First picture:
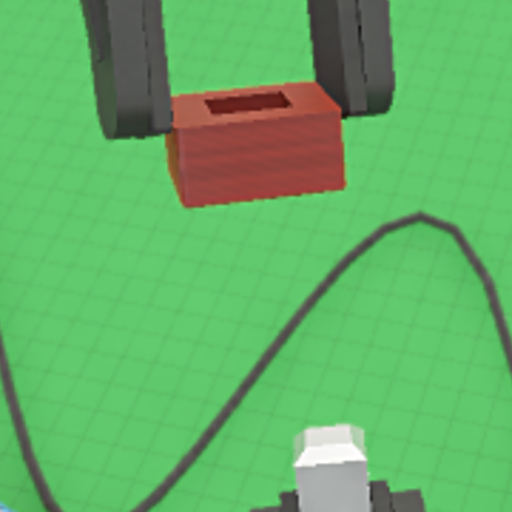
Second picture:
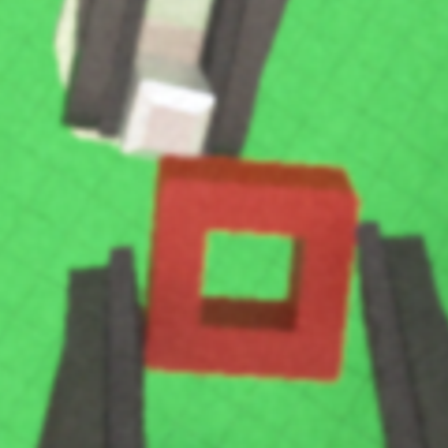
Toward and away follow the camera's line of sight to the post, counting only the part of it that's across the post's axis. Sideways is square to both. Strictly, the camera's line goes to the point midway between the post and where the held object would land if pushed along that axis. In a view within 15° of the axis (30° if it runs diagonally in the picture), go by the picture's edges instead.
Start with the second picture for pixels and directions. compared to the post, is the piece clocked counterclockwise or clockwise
counterclockwise
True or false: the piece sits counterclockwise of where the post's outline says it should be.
True.
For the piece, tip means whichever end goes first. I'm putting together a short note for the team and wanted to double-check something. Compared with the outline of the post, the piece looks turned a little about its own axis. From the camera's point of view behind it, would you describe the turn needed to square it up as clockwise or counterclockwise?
Clockwise
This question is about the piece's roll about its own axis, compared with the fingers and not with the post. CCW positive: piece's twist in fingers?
-11°
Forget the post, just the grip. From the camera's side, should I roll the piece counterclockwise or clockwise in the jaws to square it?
counterclockwise
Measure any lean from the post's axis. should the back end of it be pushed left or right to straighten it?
right
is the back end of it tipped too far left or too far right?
left
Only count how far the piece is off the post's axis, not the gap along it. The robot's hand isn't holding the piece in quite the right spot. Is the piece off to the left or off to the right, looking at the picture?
It's off to the right.
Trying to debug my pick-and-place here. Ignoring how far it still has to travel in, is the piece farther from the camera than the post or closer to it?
Farther
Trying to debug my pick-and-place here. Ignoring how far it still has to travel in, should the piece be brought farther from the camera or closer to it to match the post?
Closer
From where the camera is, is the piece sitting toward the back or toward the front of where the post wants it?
back
